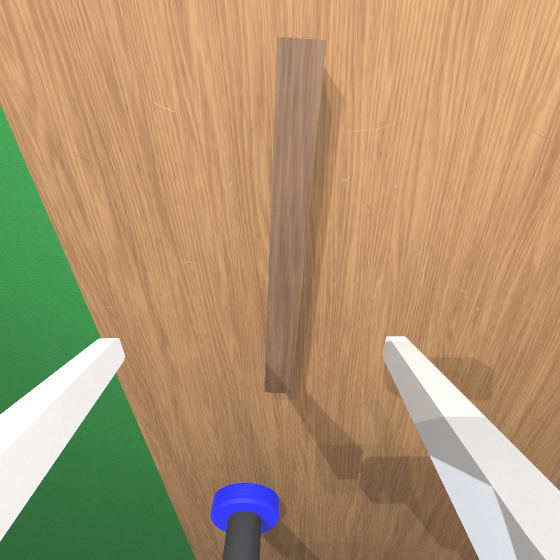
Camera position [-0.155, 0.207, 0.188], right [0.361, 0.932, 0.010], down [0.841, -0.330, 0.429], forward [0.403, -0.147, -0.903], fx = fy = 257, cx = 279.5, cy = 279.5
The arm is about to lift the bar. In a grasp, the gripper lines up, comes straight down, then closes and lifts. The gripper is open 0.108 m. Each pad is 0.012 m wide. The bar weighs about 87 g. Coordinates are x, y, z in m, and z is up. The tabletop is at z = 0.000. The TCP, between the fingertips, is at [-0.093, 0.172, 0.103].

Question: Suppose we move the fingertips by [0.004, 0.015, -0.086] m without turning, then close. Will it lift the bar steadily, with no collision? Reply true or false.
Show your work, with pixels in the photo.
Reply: Open fingertips: [209, 264] and [361, 264]
Their height above the table: 0.017 m
Way in: clear.
The fingers overlap it by 0.008 m from their tips.
Width at the pads: 0.024 m
Once gripped, the pads press on it head-on.
Weight: about 87 g
Center of mass: [285, 260], 0.001 m horizontally from the middle of where it's gripped
The pads can hold that.
Answer: true
